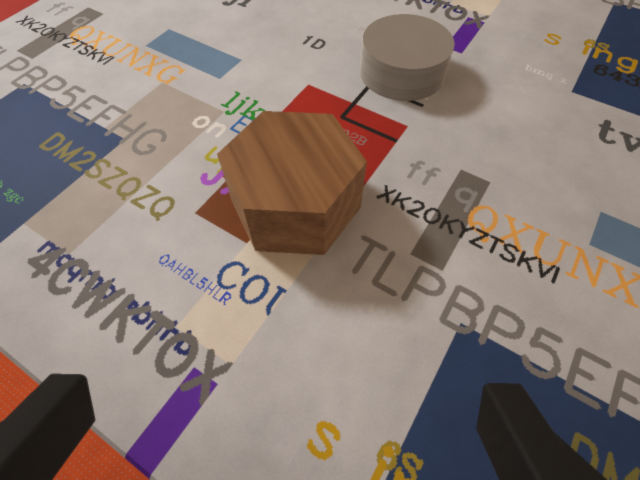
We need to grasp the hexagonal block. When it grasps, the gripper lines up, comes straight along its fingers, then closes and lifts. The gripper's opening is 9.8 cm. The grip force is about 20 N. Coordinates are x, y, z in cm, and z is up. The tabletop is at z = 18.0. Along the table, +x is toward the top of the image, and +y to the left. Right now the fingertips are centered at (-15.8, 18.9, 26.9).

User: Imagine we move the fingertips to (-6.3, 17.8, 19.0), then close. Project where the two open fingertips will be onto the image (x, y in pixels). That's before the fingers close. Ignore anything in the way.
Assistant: (233, 239) and (415, 242)

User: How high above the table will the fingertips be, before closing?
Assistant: 1.0 cm

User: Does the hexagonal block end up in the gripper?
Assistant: No

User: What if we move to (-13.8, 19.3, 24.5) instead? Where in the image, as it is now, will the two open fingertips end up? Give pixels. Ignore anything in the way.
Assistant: (133, 347) and (431, 353)
